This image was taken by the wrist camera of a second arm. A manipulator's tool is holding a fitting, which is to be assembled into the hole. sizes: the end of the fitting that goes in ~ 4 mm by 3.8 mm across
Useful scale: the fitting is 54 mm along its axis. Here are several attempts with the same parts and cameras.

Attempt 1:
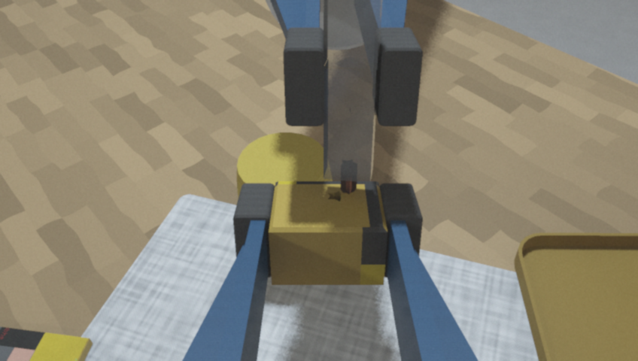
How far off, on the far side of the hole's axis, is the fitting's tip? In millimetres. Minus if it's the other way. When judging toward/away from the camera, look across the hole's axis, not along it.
2
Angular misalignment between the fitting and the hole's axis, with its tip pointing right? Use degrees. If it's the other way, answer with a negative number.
0
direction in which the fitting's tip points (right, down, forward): [0.00, 0.86, 0.51]

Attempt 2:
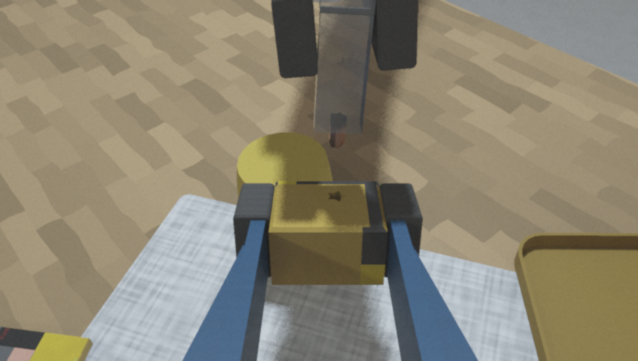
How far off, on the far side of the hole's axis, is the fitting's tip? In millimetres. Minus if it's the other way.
6
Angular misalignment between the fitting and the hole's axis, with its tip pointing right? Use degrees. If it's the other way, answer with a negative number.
-3
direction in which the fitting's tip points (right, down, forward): [-0.06, 0.86, 0.50]

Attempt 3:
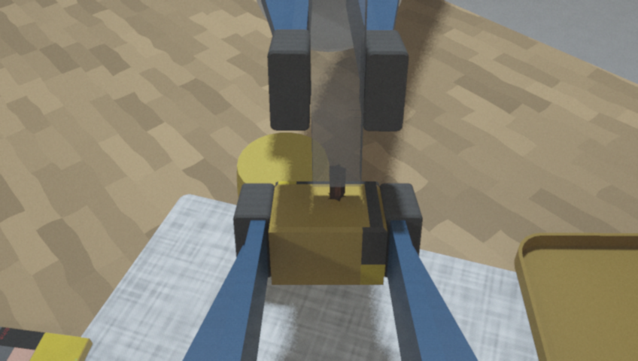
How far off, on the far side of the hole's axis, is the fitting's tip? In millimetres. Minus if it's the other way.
-1
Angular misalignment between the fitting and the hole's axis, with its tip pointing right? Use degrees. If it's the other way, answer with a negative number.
1
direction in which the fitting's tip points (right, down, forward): [0.01, 0.86, 0.51]
